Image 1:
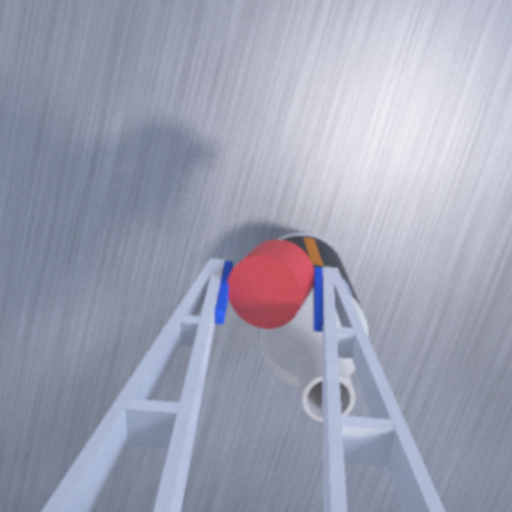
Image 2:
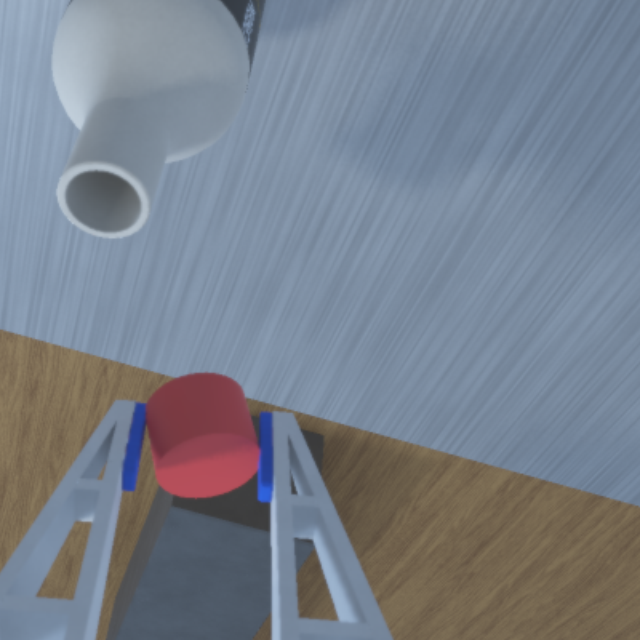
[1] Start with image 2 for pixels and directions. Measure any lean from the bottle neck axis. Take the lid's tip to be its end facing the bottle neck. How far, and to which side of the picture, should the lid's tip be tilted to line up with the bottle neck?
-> 18° to the right
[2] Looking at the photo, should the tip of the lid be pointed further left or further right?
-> It should be pointed further right.
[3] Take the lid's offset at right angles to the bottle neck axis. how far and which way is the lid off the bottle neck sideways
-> 23.9 mm right
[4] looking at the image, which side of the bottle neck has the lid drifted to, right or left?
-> right
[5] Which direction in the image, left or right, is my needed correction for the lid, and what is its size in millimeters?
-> Left, 23.9 mm
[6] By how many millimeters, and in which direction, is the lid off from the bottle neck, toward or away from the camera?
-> 35.8 mm away from the camera
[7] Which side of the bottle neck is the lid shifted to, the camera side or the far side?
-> The far side, 35.8 mm.
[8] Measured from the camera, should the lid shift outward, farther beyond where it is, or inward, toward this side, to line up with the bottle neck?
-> Inward
